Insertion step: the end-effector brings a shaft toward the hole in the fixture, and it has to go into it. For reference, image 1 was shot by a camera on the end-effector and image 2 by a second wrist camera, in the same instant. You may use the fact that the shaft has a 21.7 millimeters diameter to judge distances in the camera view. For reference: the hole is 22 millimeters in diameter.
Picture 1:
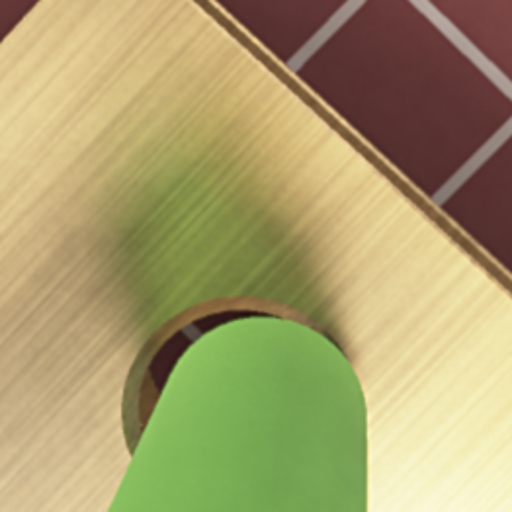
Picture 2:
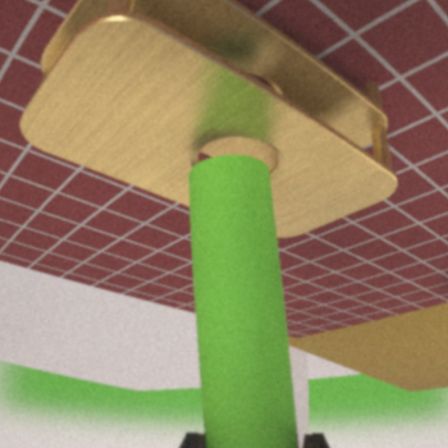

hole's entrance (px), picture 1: (240, 412)
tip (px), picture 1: (264, 419)
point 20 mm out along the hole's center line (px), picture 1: (245, 483)
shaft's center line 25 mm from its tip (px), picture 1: (248, 493)
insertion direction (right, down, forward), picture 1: [0.00, -0.13, 0.99]
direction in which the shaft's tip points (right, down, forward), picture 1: [0.10, -0.06, 0.99]
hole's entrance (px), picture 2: (238, 164)
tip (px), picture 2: (228, 175)
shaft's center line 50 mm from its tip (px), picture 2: (244, 363)
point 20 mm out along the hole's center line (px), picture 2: (236, 231)
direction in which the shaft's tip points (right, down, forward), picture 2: [-0.09, -0.95, 0.29]
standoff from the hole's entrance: 3.2 mm
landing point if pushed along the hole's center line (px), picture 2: (229, 165)
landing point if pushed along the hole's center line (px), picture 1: (263, 409)
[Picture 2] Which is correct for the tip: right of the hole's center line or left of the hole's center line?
left
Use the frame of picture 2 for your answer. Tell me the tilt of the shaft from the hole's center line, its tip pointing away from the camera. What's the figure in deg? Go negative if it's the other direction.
-4
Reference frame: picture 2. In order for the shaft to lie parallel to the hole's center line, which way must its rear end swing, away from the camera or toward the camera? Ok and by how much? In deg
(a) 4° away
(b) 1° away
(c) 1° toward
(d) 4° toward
d
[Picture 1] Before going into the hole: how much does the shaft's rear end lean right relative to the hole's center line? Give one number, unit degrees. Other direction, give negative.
-5
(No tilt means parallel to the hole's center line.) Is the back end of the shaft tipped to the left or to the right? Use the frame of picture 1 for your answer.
left
